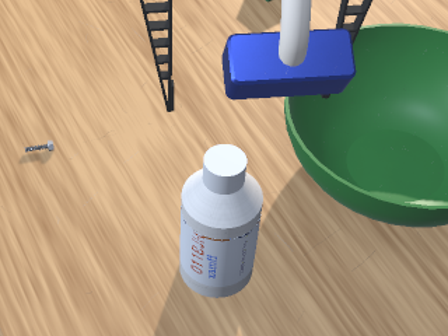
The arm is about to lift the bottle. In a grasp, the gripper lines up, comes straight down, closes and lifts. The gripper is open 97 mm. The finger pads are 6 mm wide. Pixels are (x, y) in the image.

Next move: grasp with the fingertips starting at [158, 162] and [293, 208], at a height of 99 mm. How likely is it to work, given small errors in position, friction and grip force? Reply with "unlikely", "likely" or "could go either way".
likely
